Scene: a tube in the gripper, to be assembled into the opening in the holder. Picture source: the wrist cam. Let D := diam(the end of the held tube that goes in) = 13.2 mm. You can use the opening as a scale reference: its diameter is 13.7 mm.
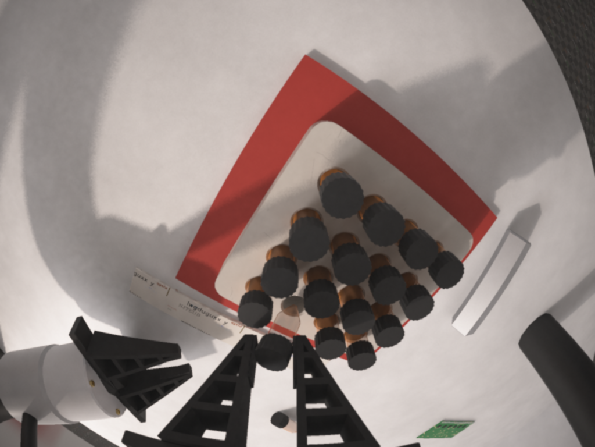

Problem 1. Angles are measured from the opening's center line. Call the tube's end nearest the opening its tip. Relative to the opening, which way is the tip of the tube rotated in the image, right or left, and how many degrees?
Right, 16 degrees

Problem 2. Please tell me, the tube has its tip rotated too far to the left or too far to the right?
Too far to the right.

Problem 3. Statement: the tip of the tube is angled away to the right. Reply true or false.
true
